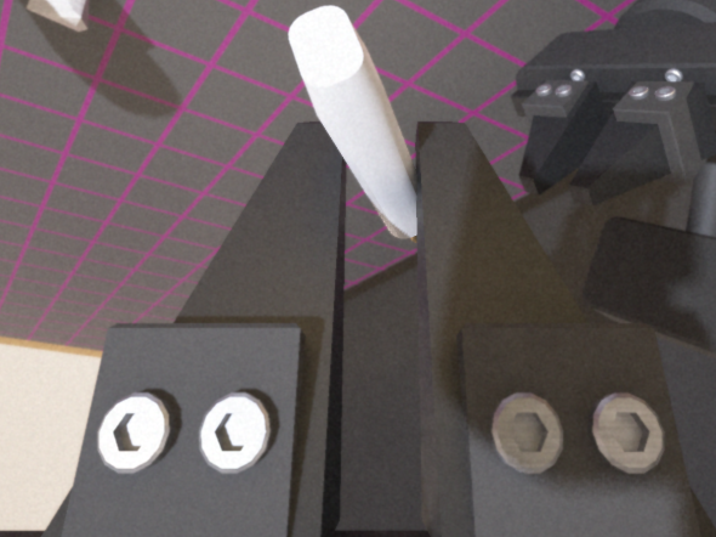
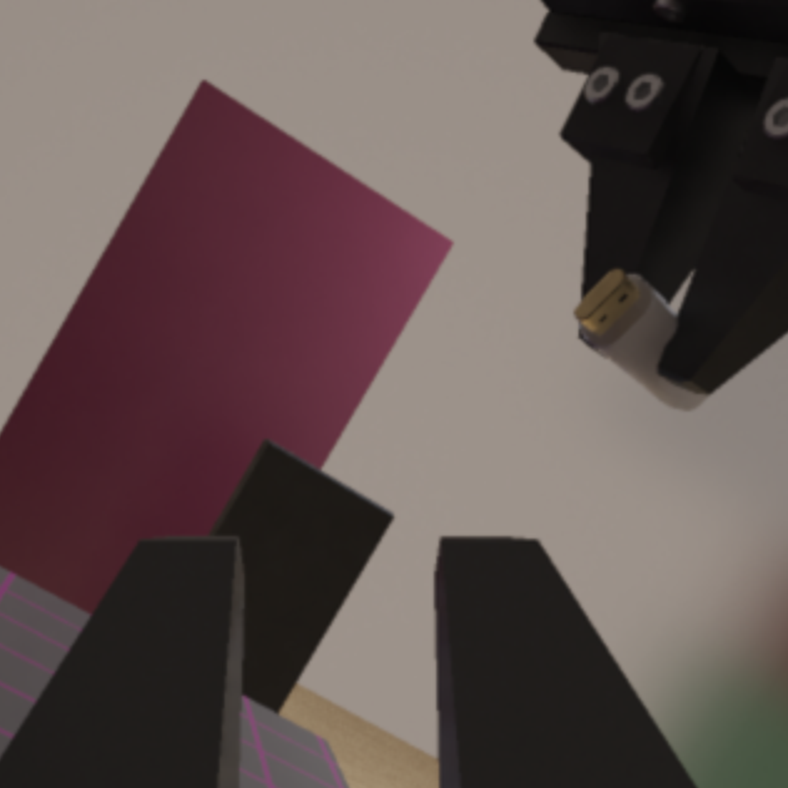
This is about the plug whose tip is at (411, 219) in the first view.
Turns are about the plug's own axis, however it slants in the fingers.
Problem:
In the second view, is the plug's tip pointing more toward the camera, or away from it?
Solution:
Toward
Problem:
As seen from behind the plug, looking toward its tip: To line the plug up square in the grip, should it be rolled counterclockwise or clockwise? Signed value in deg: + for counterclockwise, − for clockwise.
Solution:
-20
